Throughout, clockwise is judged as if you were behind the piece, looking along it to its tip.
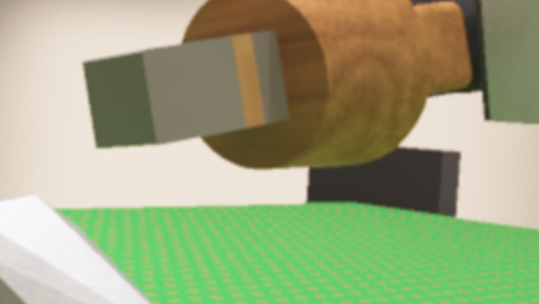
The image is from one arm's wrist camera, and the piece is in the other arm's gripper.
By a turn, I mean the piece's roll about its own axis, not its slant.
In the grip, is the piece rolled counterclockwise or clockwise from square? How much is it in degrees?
Clockwise, 7.4°

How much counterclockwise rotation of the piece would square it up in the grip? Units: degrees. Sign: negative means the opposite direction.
+7.4
